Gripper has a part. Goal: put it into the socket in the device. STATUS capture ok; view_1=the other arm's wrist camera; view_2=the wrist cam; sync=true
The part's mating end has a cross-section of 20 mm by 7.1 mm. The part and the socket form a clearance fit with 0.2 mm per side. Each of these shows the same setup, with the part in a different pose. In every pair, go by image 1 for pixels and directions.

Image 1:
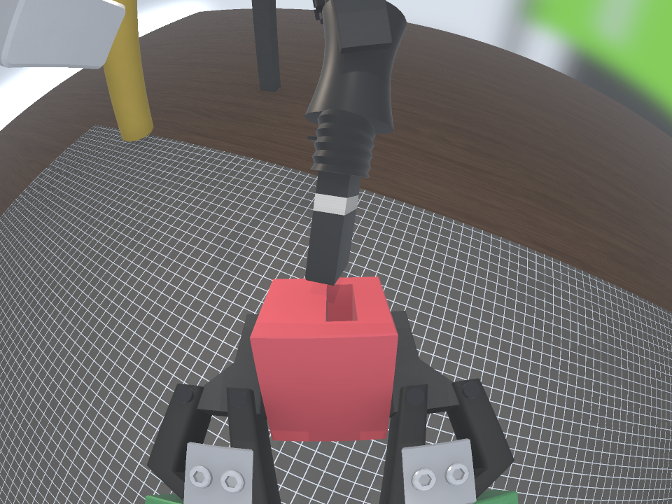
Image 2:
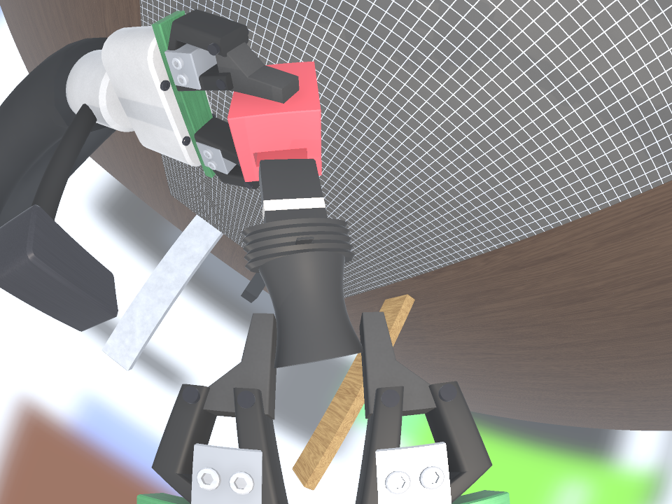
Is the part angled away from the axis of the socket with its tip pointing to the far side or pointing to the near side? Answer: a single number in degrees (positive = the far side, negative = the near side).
-5
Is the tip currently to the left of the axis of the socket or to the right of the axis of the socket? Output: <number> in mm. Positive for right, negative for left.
-3.0
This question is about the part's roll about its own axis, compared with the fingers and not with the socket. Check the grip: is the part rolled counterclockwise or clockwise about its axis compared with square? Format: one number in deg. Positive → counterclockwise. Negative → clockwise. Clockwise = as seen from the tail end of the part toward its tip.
-14
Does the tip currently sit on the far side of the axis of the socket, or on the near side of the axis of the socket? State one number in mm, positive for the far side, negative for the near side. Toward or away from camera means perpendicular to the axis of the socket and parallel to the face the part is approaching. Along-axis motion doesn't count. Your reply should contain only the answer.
2.4
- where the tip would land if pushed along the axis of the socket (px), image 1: [329, 297]
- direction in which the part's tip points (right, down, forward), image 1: [-0.14, 0.96, 0.24]
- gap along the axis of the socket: 7.4 mm

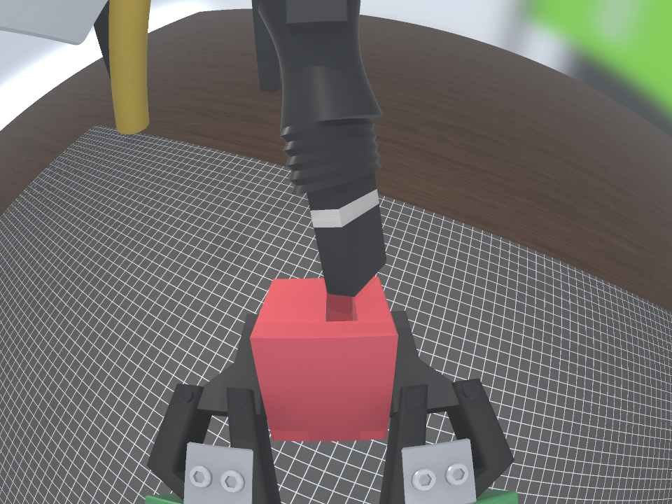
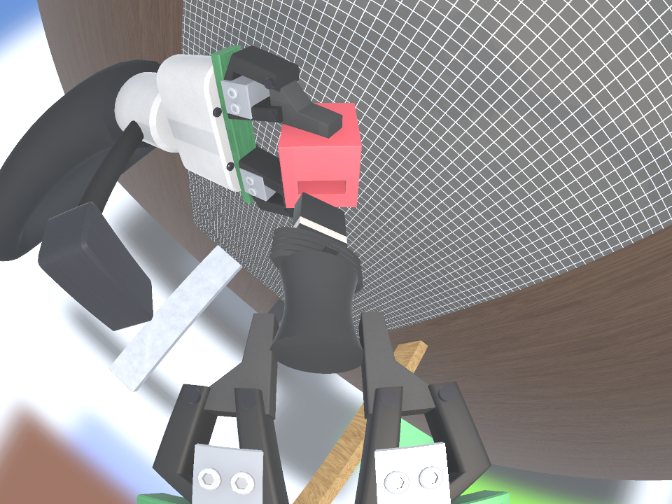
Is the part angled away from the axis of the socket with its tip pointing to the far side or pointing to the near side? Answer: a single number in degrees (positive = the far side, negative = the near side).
0
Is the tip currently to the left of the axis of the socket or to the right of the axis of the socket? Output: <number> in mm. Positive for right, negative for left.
4.9
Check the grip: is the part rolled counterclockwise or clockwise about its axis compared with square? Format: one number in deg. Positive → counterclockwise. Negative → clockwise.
-31
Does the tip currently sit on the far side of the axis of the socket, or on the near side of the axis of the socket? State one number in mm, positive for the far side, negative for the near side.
-0.7
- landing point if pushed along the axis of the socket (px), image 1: [359, 302]
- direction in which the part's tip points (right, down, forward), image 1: [0.17, 0.93, 0.33]
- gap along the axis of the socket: 7.0 mm

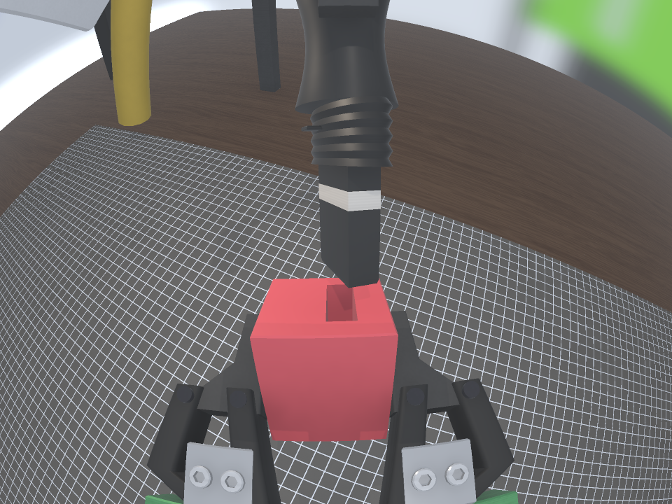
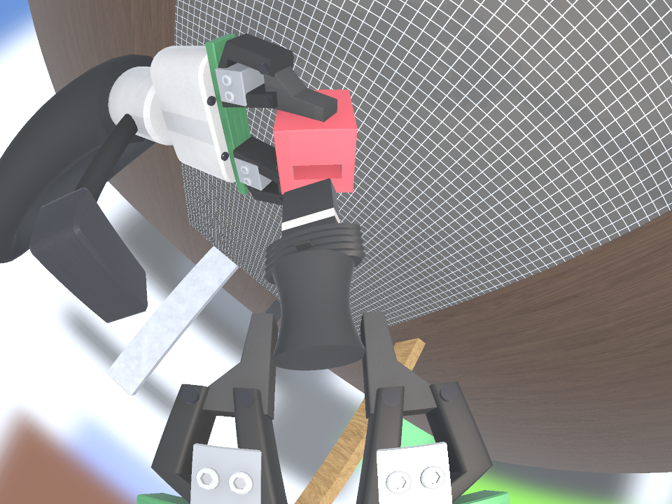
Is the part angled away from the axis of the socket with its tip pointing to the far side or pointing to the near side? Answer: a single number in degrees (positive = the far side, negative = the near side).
-2
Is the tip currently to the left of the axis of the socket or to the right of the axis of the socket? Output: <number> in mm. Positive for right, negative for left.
1.7
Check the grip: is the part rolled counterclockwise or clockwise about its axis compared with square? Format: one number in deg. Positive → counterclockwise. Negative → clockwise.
19
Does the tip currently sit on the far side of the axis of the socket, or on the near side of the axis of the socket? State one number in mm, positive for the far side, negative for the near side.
-3.2
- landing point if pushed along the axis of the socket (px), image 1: [347, 306]
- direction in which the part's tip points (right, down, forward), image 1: [0.02, 0.95, 0.30]
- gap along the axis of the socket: 10.0 mm

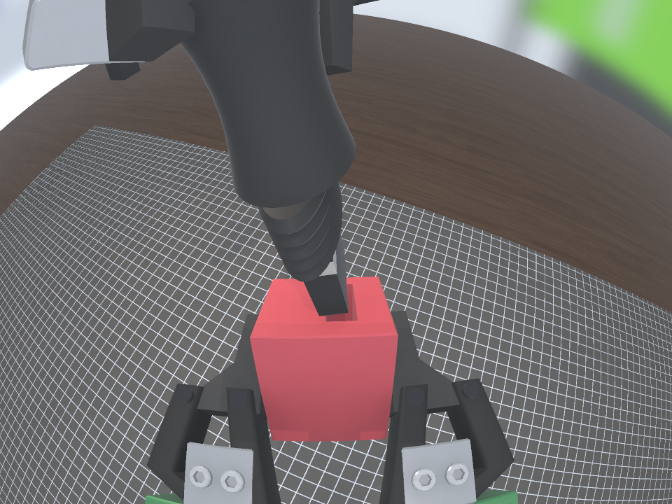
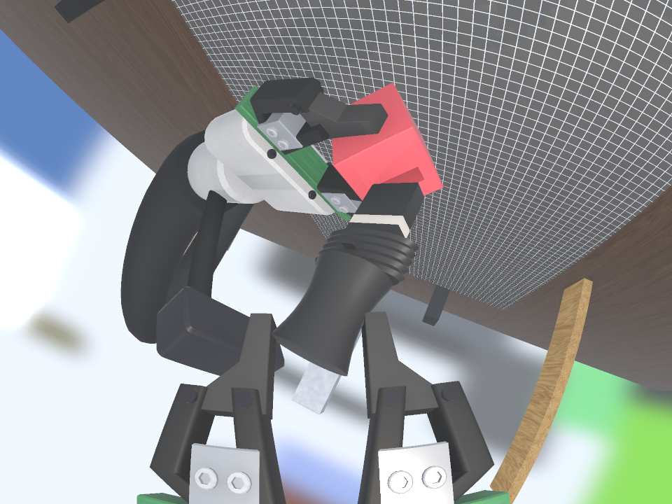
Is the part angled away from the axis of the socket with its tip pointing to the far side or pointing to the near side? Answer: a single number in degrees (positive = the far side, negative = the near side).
30
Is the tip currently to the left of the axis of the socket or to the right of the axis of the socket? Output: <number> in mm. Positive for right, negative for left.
-1.8
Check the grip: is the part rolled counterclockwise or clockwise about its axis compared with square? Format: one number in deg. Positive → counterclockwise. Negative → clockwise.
33
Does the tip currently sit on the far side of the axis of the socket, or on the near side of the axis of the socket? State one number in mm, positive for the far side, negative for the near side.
0.1
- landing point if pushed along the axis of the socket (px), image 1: [333, 300]
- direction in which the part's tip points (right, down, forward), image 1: [0.18, 0.64, 0.75]
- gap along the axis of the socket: 5.3 mm

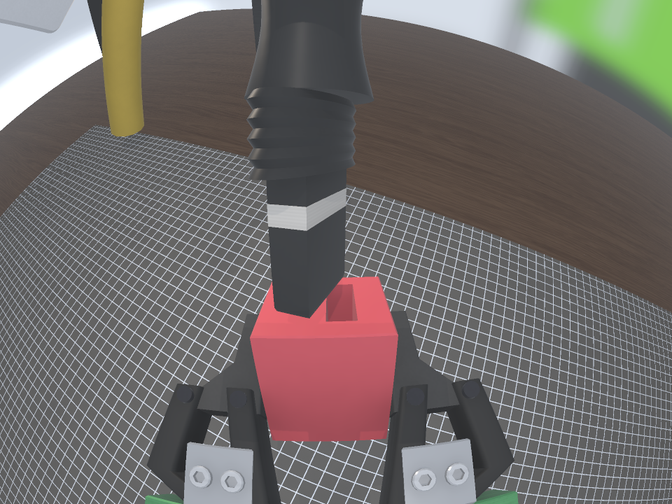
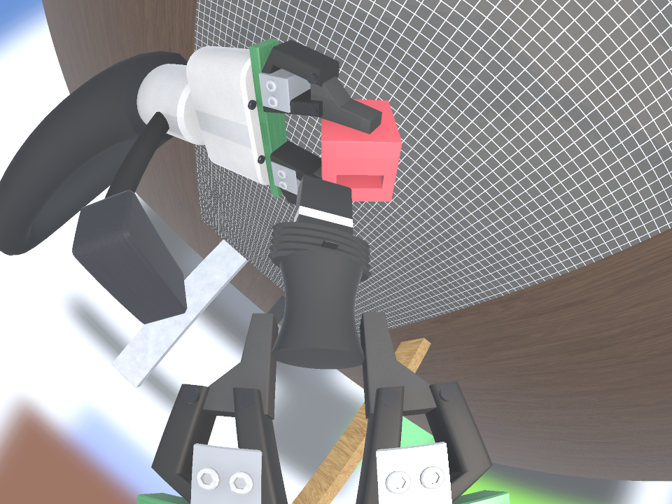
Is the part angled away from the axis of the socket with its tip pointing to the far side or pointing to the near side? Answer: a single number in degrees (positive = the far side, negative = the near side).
1
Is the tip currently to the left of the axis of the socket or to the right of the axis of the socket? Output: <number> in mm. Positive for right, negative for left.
-6.4
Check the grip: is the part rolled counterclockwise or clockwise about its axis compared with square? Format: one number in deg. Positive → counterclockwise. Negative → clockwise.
-21
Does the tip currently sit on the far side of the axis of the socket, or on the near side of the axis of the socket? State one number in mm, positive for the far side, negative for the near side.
-14.9
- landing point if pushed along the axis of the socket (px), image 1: [315, 333]
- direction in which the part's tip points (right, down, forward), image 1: [-0.01, 0.94, 0.35]
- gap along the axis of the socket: 10.3 mm

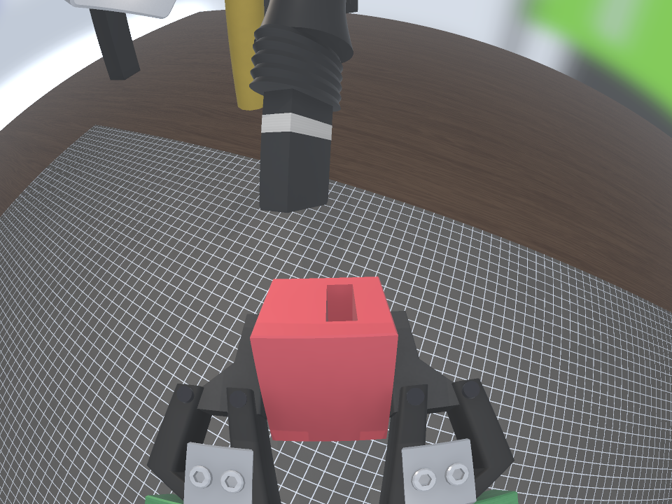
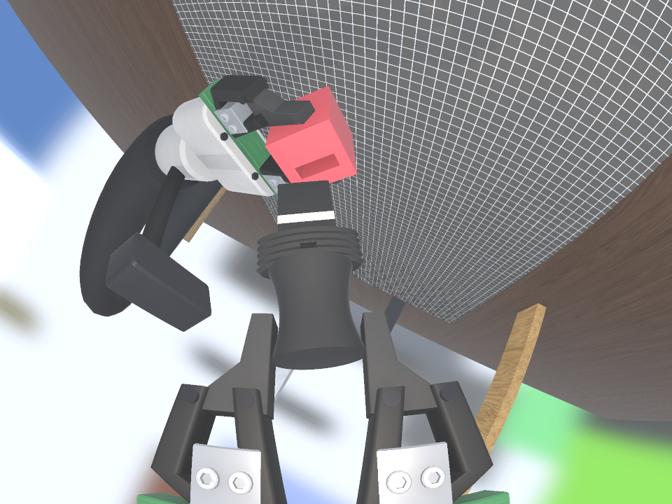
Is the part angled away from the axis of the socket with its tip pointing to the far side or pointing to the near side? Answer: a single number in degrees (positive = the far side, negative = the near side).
-4
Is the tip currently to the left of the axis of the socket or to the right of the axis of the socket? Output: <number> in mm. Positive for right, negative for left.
-10.1
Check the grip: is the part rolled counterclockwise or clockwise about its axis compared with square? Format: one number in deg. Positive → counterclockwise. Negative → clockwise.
0
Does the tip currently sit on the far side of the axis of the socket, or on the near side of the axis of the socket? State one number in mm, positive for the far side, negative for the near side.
-0.4
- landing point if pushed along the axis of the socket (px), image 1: [302, 303]
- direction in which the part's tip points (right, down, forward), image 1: [-0.05, 0.96, 0.26]
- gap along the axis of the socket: 25.7 mm
